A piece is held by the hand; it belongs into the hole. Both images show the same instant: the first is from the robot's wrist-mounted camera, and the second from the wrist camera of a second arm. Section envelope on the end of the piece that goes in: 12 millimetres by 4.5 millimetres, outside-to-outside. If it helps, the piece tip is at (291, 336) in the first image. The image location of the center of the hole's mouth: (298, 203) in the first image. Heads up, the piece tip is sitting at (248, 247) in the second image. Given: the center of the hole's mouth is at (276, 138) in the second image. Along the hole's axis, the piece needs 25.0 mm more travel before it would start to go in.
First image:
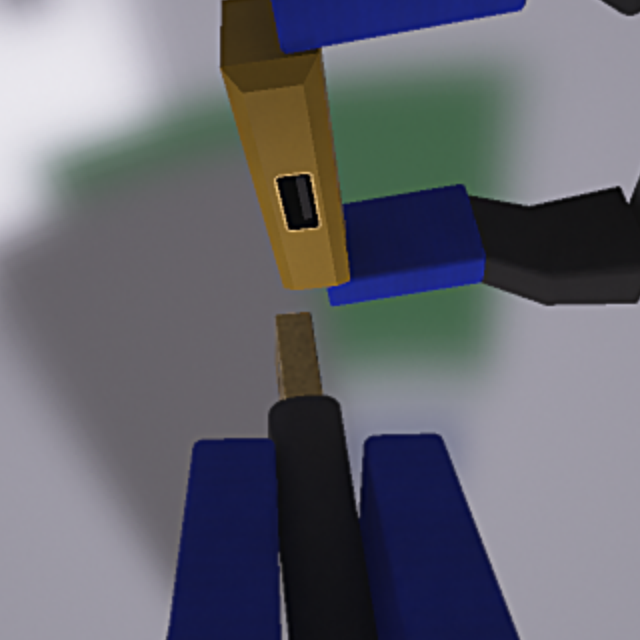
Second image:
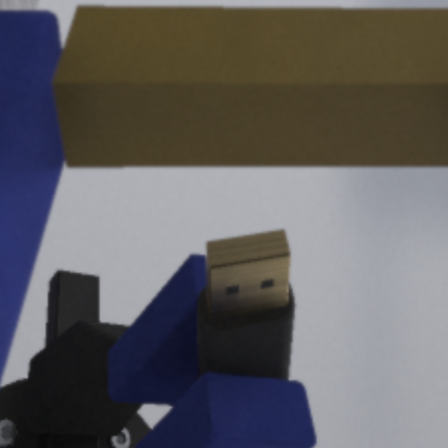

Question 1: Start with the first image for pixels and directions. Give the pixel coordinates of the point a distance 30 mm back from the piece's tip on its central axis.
(322, 571)
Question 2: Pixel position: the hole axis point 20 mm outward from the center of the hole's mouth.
(304, 314)
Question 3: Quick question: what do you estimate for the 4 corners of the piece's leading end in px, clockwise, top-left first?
(275, 313), (311, 310), (306, 357), (274, 360)
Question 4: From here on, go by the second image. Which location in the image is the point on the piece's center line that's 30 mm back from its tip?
(243, 369)
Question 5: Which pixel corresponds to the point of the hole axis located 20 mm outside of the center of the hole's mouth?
(270, 235)
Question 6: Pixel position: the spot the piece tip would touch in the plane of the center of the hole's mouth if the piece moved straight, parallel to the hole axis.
(252, 129)
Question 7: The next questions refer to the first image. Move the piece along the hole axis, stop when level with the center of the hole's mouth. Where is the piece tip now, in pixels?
(285, 191)
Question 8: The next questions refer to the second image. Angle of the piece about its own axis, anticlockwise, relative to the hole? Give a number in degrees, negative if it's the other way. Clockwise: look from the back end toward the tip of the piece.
-10
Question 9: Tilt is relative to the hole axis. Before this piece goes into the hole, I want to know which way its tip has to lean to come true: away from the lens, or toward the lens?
Toward the lens
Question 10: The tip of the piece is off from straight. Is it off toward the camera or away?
away
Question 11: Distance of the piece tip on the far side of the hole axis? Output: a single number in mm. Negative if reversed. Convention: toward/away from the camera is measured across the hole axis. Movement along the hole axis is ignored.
+1
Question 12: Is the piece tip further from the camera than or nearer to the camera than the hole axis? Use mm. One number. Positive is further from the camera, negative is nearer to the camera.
+1
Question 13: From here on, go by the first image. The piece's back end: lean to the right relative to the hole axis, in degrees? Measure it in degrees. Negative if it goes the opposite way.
+4
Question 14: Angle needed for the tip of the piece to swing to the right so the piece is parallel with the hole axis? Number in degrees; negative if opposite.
+4
